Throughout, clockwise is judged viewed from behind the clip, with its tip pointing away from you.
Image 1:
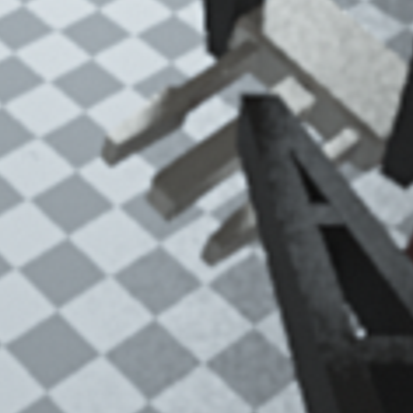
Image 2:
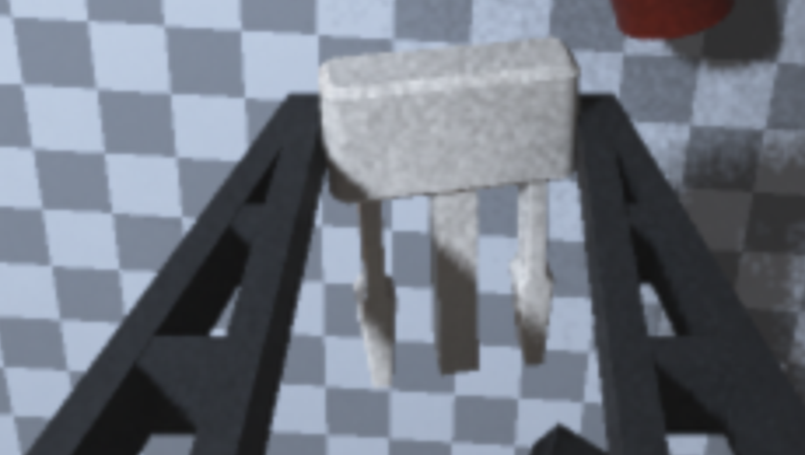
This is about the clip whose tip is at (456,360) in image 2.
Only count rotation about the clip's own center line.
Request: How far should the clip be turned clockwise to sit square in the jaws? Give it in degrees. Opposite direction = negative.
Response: 11
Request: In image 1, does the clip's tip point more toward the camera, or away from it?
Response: Toward
